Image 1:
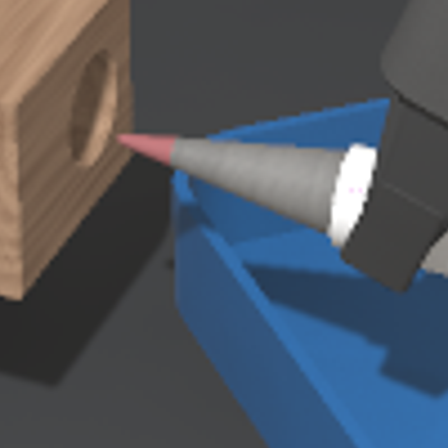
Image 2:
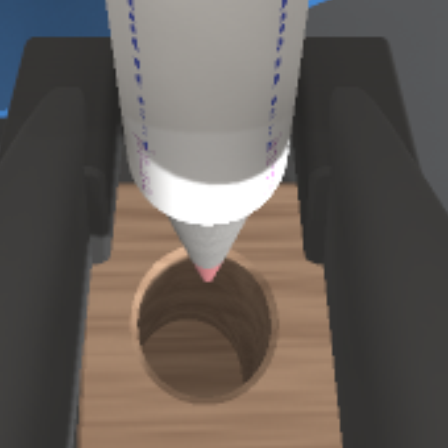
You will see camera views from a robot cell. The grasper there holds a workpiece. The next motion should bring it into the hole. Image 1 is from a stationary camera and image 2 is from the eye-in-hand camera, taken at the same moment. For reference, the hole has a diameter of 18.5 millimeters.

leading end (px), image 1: [119, 138]
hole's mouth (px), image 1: [93, 108]
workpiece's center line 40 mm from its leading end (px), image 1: [348, 196]
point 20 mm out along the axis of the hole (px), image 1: [203, 133]
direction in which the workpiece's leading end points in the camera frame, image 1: [-0.91, -0.16, 0.38]
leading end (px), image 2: [207, 274]
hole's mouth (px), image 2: [205, 320]
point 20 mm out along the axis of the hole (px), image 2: [216, 280]
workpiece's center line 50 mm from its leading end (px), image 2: [207, 96]
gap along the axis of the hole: 4.7 mm
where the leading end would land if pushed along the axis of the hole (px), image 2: [205, 284]
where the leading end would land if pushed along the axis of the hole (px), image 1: [94, 132]
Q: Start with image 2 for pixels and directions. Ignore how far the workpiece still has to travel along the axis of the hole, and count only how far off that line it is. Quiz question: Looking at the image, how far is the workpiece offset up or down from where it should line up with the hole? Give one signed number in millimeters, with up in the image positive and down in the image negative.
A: +4.7 mm
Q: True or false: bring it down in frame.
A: True
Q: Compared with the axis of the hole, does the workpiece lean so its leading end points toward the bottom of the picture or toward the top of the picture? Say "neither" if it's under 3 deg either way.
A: down
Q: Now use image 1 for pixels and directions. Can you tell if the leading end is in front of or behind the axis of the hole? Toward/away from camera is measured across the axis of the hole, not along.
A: behind
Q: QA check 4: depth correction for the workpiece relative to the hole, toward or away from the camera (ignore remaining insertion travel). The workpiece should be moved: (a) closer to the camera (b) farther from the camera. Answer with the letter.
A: a
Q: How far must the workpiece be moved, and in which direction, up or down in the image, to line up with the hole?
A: 3.9 mm up
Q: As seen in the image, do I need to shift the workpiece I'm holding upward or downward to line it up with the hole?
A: upward
